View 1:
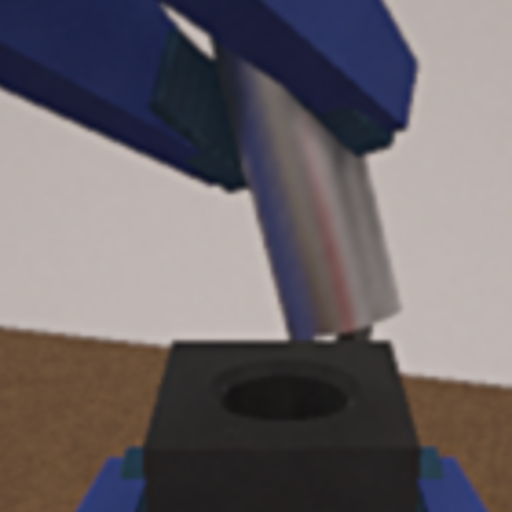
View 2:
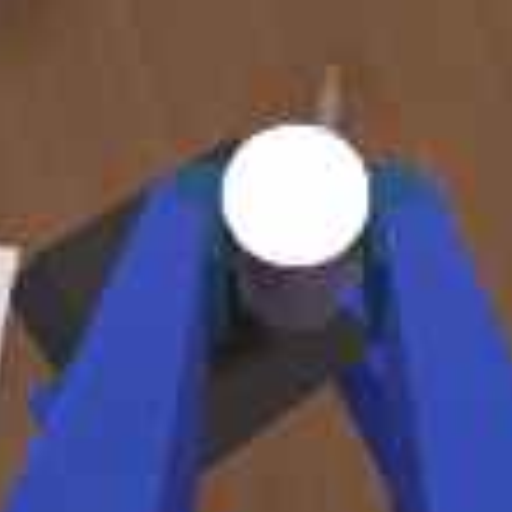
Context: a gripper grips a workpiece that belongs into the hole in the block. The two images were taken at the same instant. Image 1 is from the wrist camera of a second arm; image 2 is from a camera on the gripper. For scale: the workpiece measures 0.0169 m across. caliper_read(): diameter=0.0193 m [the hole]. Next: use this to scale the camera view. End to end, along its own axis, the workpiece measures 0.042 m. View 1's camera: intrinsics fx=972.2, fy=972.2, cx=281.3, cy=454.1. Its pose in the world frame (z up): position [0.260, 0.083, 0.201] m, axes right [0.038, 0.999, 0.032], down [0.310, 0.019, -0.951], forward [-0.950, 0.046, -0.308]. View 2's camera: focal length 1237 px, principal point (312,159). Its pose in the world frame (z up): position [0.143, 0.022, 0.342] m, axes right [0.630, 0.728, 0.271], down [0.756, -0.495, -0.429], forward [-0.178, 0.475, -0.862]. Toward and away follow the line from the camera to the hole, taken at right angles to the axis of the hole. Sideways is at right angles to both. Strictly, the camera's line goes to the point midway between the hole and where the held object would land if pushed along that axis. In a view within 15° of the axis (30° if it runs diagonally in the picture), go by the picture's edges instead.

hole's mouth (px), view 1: (284,388)
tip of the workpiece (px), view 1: (344,323)
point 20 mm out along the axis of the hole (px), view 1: (284,258)
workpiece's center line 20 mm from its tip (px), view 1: (309,183)
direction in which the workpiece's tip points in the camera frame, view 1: [0.26, 0.93, 0.25]
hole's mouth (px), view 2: (217,302)
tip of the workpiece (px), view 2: (295,274)
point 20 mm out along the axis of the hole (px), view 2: (256,277)
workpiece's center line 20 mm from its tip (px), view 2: (295,241)
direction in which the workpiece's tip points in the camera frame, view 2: [-0.01, 0.31, 0.95]
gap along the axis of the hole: 11.4 mm
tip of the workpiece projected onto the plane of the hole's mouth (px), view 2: (271,288)
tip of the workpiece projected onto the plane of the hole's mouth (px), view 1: (342,395)

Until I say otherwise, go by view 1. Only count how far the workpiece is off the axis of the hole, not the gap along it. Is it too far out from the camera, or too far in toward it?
Too far in toward the camera, 2.6 mm.

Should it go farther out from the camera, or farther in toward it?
Farther out from the camera, 2.6 mm.

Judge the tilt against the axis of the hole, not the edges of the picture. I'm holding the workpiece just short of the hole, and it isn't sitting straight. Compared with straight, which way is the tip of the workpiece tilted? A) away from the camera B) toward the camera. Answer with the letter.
B

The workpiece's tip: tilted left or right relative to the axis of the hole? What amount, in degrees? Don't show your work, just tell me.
15° right

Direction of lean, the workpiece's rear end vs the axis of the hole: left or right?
left
